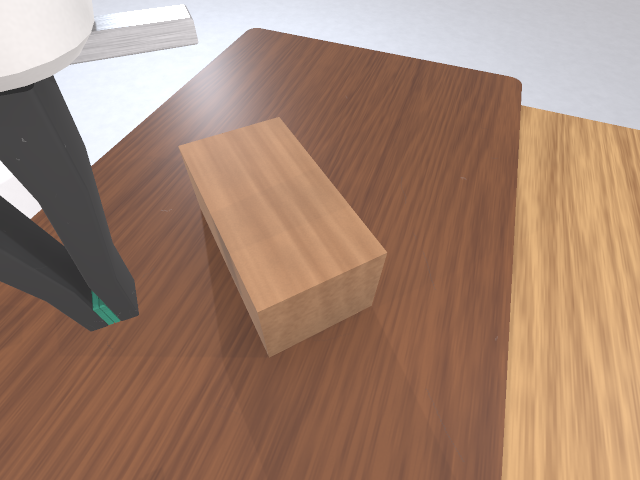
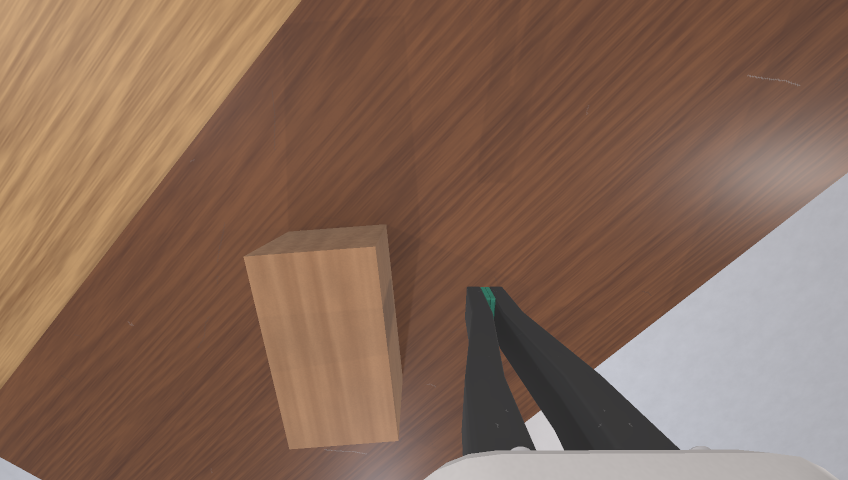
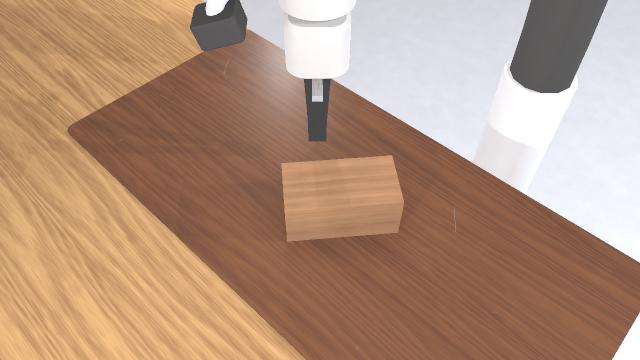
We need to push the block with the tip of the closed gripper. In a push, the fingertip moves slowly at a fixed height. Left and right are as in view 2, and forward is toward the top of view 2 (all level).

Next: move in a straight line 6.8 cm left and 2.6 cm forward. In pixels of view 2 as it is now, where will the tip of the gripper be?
(353, 258)

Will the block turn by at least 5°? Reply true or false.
true
